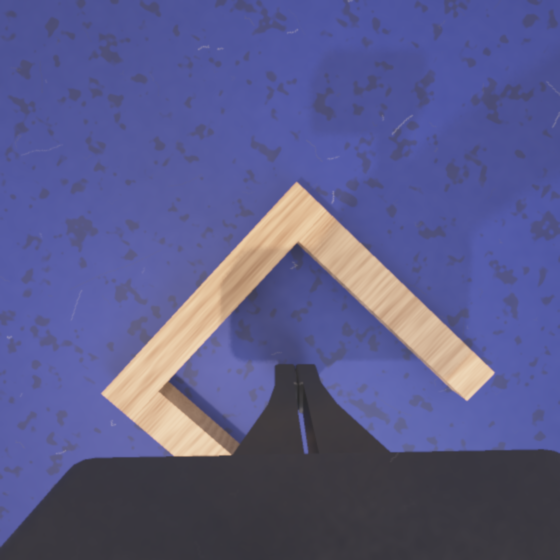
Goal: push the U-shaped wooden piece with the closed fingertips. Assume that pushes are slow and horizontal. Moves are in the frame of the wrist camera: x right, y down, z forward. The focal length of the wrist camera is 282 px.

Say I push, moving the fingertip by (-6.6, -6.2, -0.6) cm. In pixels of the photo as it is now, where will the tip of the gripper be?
(157, 250)

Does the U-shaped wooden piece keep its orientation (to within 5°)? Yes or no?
Yes
